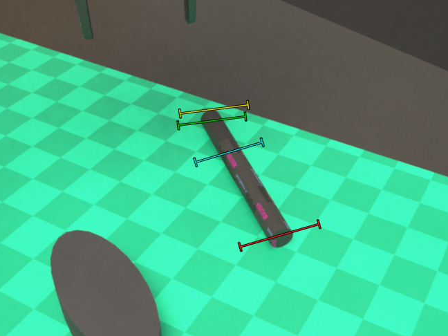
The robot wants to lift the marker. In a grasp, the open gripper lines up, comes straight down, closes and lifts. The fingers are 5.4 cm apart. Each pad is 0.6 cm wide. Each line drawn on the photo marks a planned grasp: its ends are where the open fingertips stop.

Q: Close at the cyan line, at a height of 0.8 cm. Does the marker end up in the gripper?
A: Yes.
